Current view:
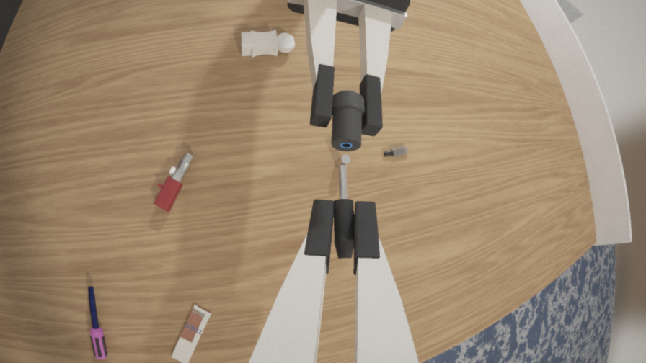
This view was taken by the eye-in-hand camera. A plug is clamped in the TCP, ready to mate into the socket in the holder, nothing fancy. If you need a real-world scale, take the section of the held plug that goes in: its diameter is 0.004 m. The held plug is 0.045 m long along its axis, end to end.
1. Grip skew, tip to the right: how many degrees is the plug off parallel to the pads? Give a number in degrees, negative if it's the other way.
-4
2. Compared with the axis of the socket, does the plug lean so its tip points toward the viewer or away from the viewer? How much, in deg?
3° toward
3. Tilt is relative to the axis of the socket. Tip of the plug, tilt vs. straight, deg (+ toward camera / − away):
3°
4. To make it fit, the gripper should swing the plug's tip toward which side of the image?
Right
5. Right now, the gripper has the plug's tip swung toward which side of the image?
Left
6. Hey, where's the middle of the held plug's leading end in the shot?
(342, 165)
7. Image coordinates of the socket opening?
(346, 145)
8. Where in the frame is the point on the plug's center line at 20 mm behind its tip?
(343, 205)
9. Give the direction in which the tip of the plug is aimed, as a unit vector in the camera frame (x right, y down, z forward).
[-0.01, -0.96, 0.28]
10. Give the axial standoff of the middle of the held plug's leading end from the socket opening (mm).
10.8
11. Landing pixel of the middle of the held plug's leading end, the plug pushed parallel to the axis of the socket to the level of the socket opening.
(342, 145)
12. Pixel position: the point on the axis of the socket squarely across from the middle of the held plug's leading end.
(345, 165)
